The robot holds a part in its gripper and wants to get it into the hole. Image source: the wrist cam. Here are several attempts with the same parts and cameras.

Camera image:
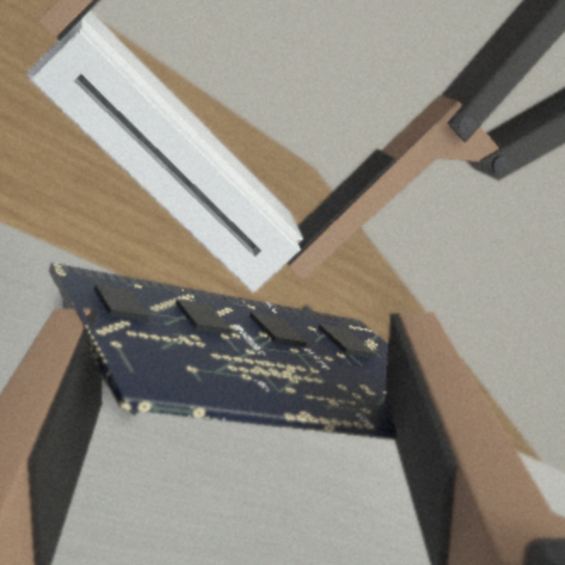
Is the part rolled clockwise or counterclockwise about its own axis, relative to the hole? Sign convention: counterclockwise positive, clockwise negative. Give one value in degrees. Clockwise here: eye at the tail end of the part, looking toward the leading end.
+27.4
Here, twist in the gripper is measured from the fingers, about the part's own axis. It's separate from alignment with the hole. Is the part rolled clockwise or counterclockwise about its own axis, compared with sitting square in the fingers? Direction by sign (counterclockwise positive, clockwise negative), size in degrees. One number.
-18.9
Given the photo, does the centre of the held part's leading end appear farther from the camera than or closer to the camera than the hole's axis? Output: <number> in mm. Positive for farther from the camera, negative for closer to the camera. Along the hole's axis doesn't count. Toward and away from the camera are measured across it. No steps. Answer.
+7.8
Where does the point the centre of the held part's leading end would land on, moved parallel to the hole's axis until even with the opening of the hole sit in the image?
(199, 196)
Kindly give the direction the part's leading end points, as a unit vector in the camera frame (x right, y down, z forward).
[-0.39, -0.28, 0.87]

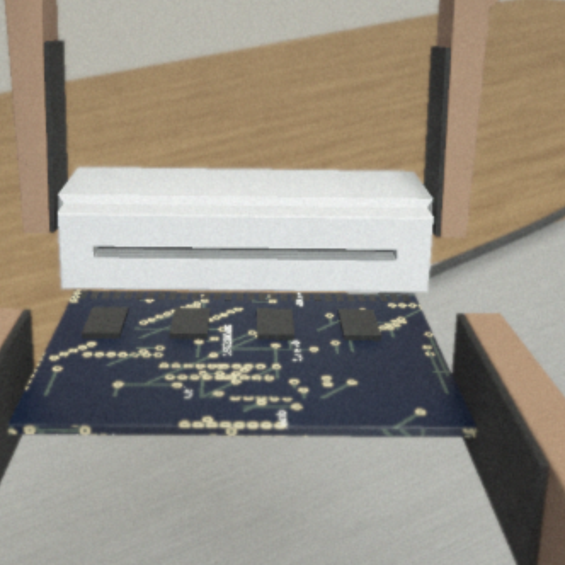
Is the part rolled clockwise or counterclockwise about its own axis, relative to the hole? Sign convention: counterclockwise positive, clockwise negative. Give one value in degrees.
0.0
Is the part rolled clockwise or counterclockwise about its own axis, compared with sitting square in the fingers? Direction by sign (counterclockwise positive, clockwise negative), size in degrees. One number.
0.0
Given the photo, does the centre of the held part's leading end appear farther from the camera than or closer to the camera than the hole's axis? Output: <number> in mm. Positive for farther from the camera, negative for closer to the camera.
0.0
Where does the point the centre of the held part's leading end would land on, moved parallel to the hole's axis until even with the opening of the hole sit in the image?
(245, 253)
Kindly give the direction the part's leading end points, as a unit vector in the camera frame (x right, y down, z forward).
[-0.02, -0.28, 0.96]

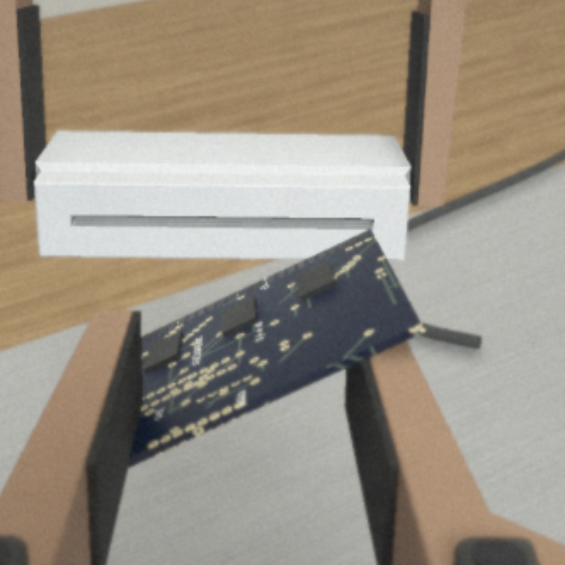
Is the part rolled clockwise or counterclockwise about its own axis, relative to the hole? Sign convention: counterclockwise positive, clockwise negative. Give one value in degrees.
+26.9
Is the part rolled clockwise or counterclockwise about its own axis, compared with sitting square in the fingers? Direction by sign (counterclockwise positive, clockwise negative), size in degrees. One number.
+26.9
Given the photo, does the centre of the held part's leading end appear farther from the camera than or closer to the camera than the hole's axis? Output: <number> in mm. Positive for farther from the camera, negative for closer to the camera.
+5.7
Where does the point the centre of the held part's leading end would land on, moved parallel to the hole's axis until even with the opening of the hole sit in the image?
(222, 247)
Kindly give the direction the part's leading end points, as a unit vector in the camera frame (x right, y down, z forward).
[-0.02, -0.23, 0.97]
